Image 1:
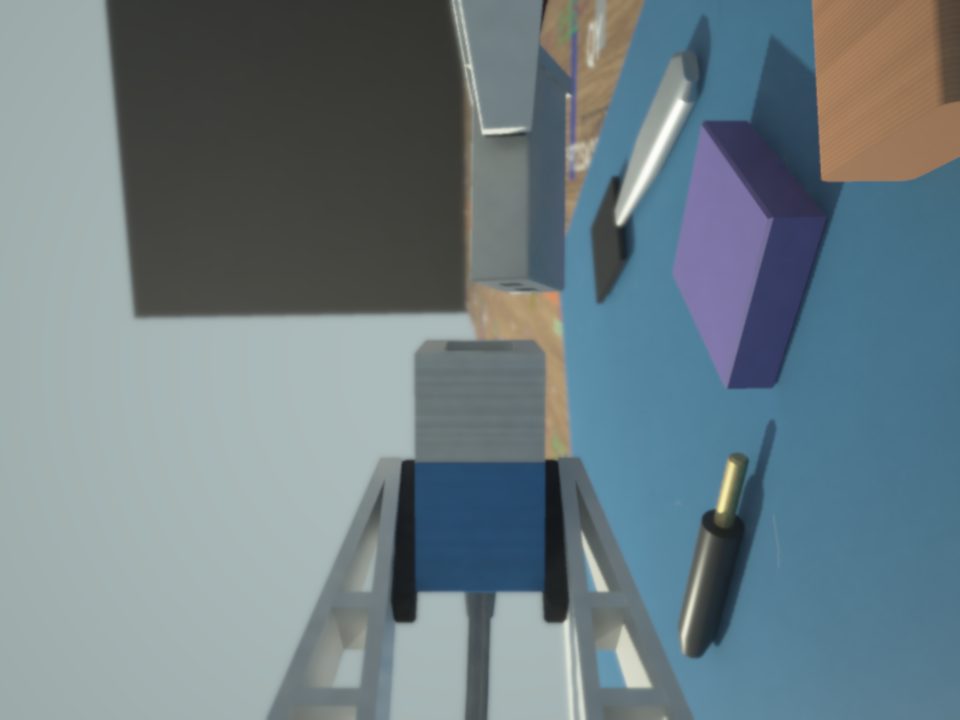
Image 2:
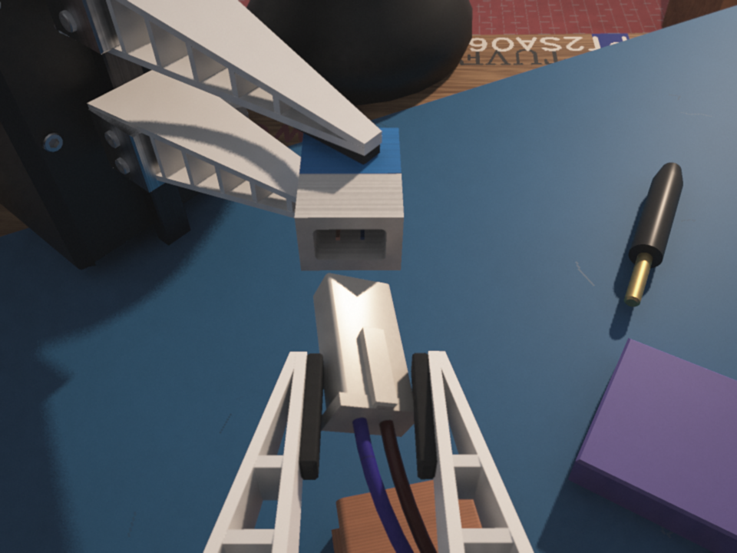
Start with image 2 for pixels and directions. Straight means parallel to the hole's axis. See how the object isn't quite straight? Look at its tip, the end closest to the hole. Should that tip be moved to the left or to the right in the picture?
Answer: Right
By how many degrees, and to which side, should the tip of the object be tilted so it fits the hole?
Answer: 8° to the right
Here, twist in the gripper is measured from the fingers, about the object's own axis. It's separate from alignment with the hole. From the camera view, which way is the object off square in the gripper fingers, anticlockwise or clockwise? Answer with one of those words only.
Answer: clockwise
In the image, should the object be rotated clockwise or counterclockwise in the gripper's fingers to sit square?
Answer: counterclockwise
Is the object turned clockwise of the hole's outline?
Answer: Yes.
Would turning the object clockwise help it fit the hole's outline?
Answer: No.
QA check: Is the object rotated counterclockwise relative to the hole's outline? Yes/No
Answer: No
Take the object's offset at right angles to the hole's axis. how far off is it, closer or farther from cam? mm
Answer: farther, 4.2 mm
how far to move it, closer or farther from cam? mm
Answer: closer, 4.2 mm
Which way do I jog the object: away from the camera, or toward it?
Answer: toward
